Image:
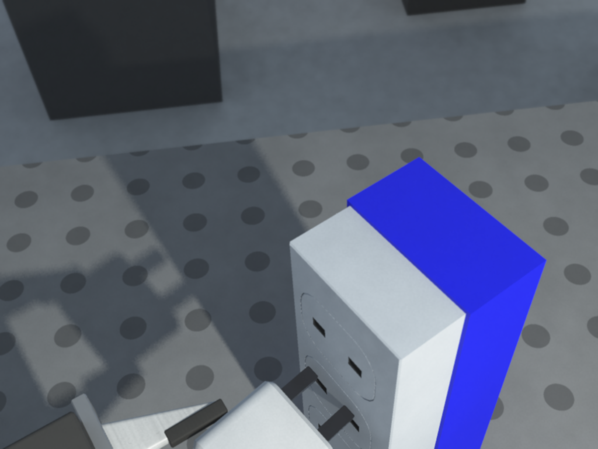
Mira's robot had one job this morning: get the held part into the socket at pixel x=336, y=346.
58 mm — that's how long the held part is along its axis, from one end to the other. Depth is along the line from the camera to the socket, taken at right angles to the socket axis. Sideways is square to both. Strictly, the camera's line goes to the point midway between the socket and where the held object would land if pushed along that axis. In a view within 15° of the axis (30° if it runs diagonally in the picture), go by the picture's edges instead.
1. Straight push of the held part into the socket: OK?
Not yet. Swing the held part's rear end 6° up in the image and 3° farther from the camera, pivoting on its tip. Turn it 13° counterclockwise, as seen from its rear end. Move the held part 13 mm up in the image and 34 mm closer to the camera. Then push it straight in.
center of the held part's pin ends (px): (331, 391)
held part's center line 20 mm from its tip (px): (295, 422)
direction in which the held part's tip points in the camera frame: [0.73, -0.54, 0.42]
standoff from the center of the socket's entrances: 2 mm
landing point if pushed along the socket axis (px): (334, 389)
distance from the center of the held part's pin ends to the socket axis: 37 mm
